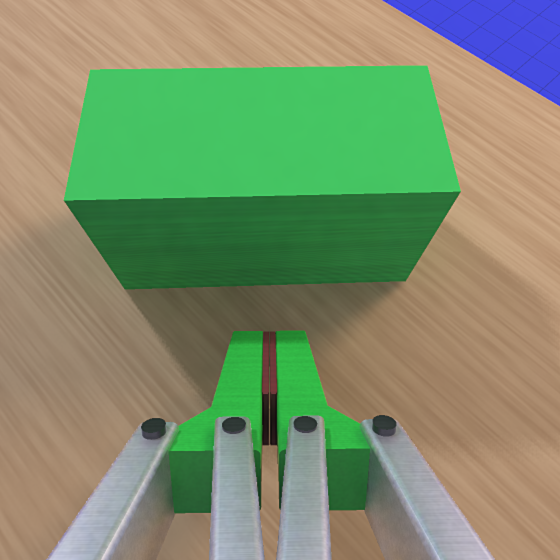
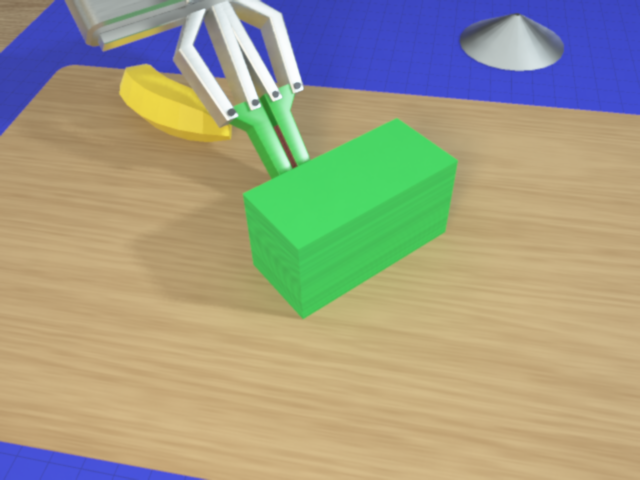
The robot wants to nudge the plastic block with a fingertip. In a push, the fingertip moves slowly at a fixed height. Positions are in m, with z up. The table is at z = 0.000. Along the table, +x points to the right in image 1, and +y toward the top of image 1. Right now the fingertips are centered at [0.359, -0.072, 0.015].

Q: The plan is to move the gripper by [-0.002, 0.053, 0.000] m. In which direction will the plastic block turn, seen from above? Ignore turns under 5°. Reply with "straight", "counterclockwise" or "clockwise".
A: straight

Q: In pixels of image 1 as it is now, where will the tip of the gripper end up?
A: [265, 204]

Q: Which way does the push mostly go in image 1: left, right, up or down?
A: up

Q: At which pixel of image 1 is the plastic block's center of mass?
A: [264, 186]

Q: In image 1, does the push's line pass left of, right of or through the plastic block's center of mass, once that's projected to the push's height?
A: Through it

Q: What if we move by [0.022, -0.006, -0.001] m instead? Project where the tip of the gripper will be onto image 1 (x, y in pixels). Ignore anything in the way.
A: [345, 373]
